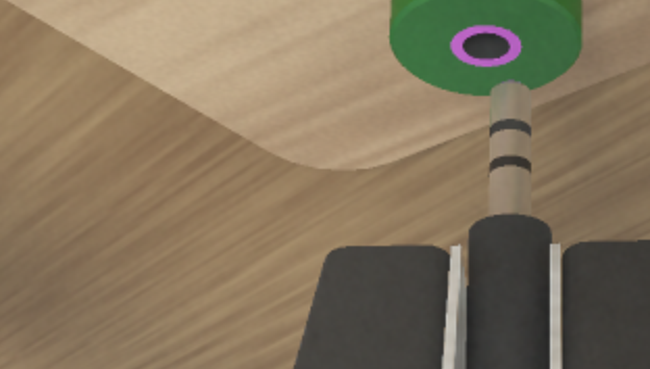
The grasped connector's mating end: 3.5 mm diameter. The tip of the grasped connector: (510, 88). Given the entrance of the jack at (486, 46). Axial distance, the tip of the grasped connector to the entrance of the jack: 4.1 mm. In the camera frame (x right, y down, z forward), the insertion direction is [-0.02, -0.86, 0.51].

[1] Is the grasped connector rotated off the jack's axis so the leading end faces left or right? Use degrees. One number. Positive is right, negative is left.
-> 0
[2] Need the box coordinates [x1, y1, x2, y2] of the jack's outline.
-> [462, 32, 510, 59]
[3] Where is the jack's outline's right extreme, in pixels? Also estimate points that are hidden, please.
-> (510, 46)
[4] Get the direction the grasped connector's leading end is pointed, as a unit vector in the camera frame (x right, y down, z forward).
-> [-0.02, -0.86, 0.51]
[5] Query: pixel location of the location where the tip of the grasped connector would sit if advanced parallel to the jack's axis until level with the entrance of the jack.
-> (510, 49)
